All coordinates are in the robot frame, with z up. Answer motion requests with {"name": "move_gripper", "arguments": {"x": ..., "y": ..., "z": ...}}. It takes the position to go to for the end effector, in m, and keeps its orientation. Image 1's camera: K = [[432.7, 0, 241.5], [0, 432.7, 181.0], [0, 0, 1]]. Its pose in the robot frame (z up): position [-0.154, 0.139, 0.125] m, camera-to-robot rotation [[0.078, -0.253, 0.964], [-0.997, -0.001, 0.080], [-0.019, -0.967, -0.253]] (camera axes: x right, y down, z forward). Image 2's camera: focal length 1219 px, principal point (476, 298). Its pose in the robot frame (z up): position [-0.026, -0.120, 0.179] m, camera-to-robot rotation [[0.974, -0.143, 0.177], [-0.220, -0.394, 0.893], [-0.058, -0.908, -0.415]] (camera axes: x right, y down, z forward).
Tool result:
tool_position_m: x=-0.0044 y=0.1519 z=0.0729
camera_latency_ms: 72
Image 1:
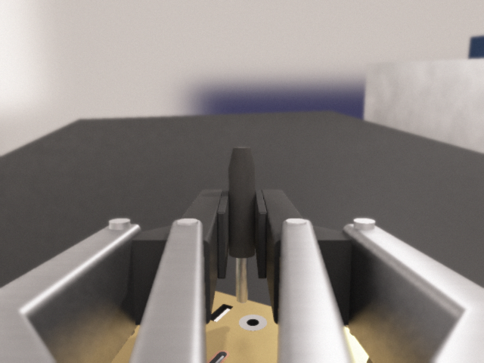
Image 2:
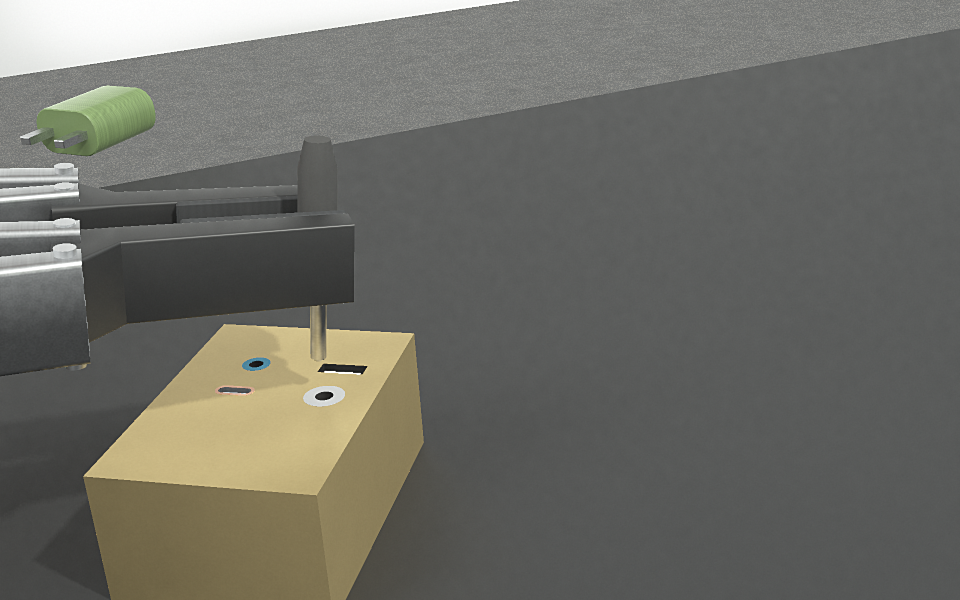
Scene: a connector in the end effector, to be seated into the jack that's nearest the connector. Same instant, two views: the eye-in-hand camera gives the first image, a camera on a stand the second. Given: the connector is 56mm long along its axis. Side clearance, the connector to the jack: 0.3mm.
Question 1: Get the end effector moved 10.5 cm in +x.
{"name": "move_gripper", "arguments": {"x": 0.1006, "y": 0.1519, "z": 0.0729}}

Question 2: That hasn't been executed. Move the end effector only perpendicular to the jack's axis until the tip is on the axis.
{"name": "move_gripper", "arguments": {"x": -0.0043, "y": 0.1480, "z": 0.0729}}
